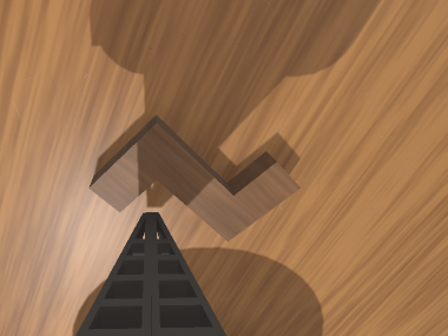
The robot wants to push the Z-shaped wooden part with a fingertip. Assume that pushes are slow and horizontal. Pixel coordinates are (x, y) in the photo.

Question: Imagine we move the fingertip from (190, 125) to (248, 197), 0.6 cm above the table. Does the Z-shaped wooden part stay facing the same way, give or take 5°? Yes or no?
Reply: No

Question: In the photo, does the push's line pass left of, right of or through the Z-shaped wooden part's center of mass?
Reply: Right of it

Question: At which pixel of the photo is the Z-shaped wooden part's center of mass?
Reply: (193, 181)

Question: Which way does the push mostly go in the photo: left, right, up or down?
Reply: down
